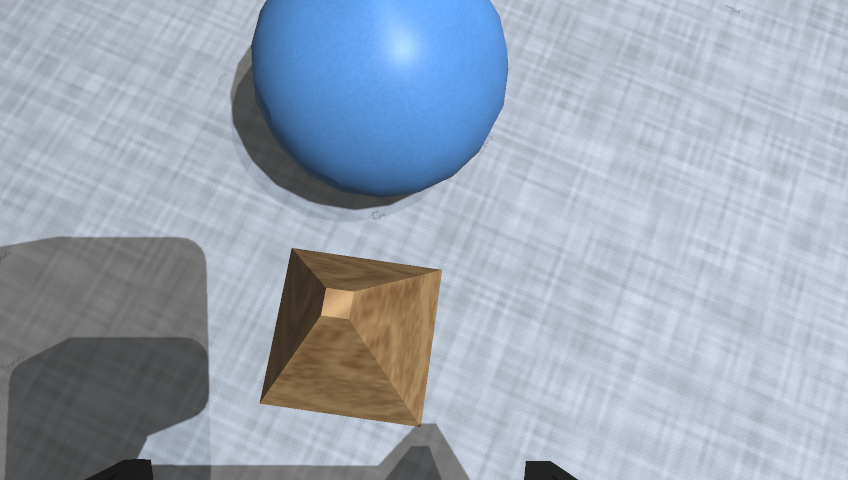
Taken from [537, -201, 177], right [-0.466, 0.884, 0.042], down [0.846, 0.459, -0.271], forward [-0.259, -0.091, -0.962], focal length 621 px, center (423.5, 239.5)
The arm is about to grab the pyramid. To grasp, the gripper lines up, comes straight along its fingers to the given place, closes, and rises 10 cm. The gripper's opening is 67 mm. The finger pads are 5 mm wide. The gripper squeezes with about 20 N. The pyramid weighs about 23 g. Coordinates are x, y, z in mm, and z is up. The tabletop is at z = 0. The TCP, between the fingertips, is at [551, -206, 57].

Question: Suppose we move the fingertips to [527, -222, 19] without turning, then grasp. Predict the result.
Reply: It's held firmly, and lifts cleanly.

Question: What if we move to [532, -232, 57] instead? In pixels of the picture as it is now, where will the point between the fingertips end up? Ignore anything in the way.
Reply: [272, 313]

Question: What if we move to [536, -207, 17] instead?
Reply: [380, 396]

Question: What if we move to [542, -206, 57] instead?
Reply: [365, 424]

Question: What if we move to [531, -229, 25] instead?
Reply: [309, 336]
